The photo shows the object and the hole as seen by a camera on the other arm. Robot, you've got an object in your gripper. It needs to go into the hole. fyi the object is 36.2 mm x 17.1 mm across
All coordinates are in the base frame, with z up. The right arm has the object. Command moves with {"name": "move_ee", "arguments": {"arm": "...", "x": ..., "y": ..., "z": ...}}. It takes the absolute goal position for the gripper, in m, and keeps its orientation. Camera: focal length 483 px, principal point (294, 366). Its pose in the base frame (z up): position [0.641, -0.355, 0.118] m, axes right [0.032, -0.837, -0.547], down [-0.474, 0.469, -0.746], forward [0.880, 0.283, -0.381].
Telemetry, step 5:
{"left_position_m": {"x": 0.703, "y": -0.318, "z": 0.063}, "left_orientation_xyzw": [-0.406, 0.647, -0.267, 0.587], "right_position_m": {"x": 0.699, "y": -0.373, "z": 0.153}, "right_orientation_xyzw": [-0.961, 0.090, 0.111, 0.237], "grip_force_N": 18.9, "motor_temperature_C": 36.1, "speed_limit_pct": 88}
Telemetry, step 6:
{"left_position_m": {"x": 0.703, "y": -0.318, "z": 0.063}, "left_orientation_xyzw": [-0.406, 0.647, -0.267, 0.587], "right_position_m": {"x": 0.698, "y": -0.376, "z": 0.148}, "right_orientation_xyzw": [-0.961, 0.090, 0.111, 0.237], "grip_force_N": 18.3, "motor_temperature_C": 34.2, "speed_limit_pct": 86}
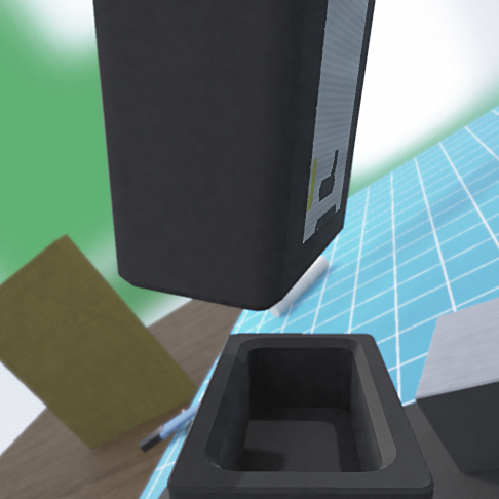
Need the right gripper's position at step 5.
{"x": 0.699, "y": -0.373, "z": 0.153}

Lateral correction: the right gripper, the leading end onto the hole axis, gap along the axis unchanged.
{"name": "move_ee", "arguments": {"arm": "right", "x": 0.696, "y": -0.381, "z": 0.145}}
